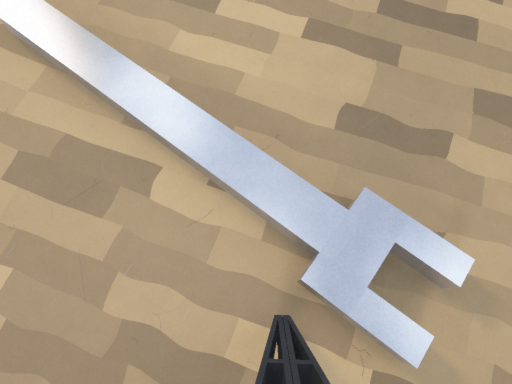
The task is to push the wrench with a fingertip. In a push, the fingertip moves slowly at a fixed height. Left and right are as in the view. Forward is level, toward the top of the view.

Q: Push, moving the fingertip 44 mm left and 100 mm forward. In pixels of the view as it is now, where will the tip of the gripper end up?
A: [183, 96]

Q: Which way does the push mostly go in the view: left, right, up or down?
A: up

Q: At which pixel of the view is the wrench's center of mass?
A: [208, 146]

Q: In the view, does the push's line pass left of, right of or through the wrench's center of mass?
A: Through it

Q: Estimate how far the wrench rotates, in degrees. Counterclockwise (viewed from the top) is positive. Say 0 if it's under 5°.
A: 0

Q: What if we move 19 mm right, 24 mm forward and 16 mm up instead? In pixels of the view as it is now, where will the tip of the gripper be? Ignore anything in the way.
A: [337, 254]

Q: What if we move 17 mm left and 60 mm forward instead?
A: [239, 175]

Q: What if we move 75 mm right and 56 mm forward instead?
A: [451, 184]

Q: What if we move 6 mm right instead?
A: [297, 324]
